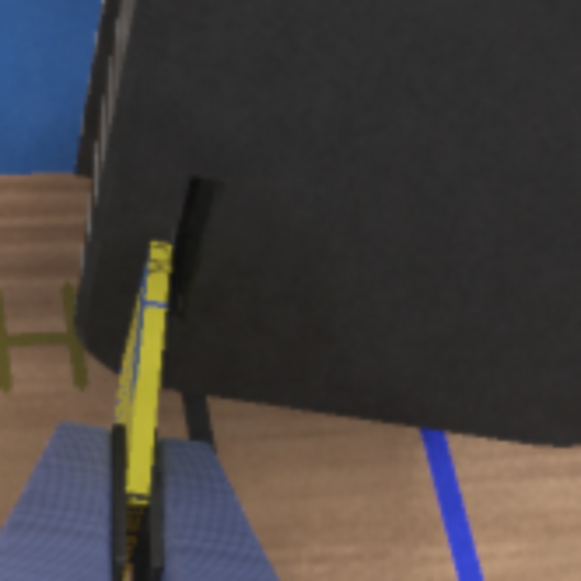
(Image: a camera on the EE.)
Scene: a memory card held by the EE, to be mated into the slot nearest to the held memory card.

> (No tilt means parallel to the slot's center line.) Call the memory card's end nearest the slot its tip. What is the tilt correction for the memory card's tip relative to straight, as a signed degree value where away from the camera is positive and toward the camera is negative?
-3.9°
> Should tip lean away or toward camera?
toward
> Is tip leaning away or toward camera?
away
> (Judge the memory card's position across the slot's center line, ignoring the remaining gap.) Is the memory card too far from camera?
Yes
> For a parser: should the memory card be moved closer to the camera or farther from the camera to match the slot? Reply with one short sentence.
It should be moved closer to the camera.
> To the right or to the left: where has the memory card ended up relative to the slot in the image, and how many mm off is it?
To the left, 3.7 mm
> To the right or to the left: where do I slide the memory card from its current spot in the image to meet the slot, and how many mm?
To the right, 3.7 mm
